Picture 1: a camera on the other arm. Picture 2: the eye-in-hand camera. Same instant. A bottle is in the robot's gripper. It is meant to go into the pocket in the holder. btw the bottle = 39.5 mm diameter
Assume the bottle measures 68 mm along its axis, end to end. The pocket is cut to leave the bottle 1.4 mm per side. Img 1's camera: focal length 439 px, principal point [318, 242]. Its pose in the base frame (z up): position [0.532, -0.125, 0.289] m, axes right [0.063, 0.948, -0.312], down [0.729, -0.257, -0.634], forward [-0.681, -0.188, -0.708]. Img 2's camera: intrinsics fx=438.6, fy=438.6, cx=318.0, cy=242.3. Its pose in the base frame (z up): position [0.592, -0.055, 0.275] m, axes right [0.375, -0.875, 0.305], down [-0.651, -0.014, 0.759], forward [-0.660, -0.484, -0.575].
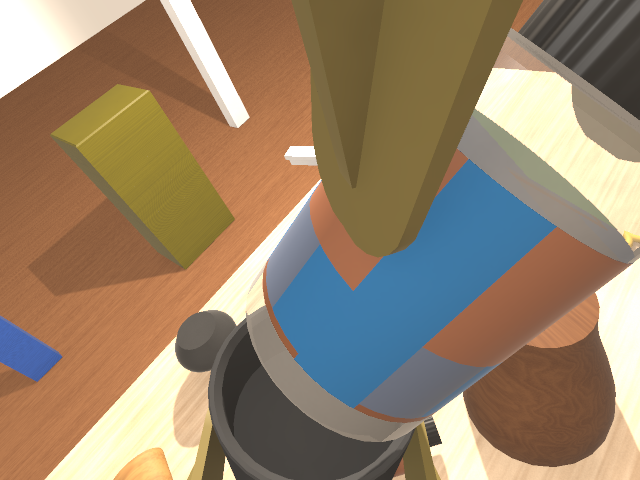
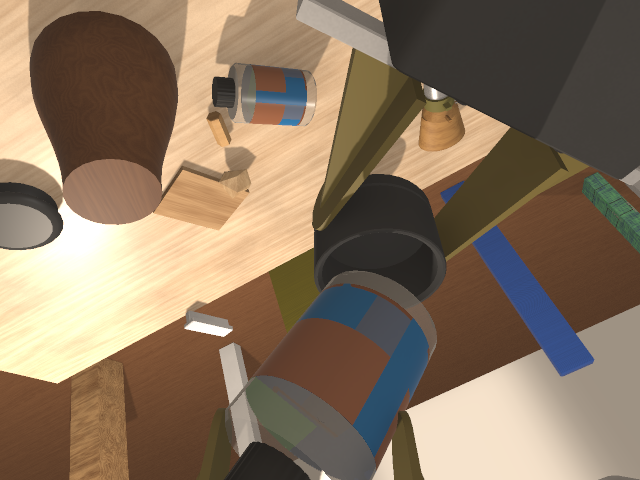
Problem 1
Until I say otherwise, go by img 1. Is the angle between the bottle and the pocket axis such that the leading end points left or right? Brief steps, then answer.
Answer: Leading end at [336, 343]
50 mm back along its center line: [538, 126]
If it were straight, that would be at [356, 102]
The difference has a component of 207.6 px right
At about 8.44 px/mm, that's 207.6 / 8.44 = 24.6 mm
Its tail end leans asin(24.6 / 50) = 29° that way, so its leading end points left
Answer: left
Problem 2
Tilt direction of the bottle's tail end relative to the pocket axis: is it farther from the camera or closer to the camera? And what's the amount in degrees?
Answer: 12° farther
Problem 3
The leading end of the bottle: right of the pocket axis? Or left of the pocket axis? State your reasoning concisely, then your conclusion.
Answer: Leading end at [336, 343], pocket at [315, 377]
Gap along the axis ≈ 20.0 mm
Pushed straight in, it lands at [332, 389]
Its miss has a component of 18.2 px right
Scale that way ≈ 4.43 px/mm
Offset = 18.2 / 4.43 = 4.1 mm
Answer: right
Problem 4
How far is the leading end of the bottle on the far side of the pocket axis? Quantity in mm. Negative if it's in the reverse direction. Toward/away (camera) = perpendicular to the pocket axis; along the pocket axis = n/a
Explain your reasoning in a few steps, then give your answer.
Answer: Img 1: leading end at [336, 343], pocket at [315, 377]
Img 2: leading end at [379, 315], pocket at [379, 276]
Let g be the gap along the axis, d the offset away from img 1's camera, and s the offset to the right in img 1
s ≈ 4.1 mm
In img 1 it looks 6.4 mm out along the axis: 0.44 g + 0.9 d - 0.04 s = 6.4
In img 2 it looks 12.5 mm out along the axis: 0.77 g + 0.49 d - 0.4 s = 12.5
Solving: g = 19.9 mm, d = -2.4 mm
Answer: -2.4
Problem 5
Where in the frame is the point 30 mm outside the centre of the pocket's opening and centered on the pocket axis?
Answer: [316, 300]
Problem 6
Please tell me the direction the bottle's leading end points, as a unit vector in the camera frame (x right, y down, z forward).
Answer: [-0.51, 0.69, 0.51]
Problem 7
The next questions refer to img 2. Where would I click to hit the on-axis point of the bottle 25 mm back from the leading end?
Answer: [343, 372]
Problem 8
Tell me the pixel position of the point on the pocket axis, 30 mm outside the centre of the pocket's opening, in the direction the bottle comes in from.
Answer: [389, 349]
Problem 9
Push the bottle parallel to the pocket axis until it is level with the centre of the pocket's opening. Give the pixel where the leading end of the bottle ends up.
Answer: [374, 269]
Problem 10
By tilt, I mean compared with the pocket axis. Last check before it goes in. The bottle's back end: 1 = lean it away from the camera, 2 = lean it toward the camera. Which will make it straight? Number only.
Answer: 1
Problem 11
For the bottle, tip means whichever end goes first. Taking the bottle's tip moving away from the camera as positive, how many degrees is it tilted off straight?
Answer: 11°
